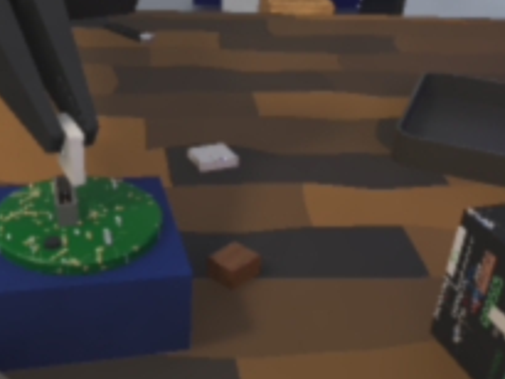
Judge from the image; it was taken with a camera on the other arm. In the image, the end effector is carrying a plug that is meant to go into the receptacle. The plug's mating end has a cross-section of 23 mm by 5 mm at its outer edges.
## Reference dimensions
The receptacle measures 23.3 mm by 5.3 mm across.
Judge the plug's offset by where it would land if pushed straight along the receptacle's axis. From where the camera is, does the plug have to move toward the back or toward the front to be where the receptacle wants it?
front
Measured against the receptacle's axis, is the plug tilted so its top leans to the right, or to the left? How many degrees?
right, 1°
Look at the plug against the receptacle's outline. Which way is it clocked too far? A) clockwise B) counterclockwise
B
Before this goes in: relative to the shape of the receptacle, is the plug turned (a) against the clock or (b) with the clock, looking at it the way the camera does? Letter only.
a
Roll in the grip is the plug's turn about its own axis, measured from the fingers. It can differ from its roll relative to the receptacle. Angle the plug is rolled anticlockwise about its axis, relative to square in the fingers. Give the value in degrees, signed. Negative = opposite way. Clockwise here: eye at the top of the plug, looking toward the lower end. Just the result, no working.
-11
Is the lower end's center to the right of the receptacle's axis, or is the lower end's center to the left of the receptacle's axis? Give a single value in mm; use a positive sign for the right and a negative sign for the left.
3.3
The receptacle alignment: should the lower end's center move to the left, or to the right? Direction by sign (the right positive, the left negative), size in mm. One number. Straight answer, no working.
-3.3
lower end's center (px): (71, 173)
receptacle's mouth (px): (64, 189)
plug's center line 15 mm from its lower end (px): (69, 138)
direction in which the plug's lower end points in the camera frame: [-0.05, 0.85, 0.53]
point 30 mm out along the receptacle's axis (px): (58, 120)
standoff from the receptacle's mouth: 5.1 mm
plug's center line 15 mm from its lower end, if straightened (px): (68, 139)
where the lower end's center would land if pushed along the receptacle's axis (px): (72, 184)
